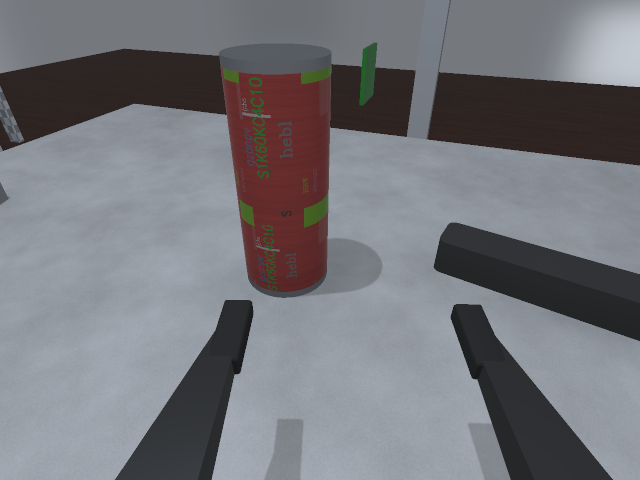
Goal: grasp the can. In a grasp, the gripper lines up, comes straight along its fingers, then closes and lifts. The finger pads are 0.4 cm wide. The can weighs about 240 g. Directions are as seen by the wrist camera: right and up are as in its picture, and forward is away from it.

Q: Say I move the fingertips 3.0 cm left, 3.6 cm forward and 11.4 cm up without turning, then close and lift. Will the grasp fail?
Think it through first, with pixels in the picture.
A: Open fingertips: [201, 38] and [357, 40]
Their height above the table: 14.0 cm
Way in: clear.
Between the pads: nothing. They close 0.4 cm to the side of it.
Answer: Yes

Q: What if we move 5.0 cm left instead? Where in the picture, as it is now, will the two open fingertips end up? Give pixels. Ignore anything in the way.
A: [111, 307] and [309, 310]

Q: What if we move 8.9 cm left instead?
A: [2, 307] and [199, 310]

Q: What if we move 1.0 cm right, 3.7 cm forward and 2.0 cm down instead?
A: [288, 336] and [444, 339]

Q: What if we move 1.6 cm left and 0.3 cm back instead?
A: [205, 308] and [407, 312]

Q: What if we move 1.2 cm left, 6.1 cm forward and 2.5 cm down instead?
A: [250, 335] and [386, 338]

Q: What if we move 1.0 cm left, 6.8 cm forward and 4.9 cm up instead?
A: [256, 192] and [388, 194]

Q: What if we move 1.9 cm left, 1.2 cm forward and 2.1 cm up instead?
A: [210, 248] and [392, 251]

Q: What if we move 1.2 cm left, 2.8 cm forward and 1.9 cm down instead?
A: [235, 339] and [399, 343]
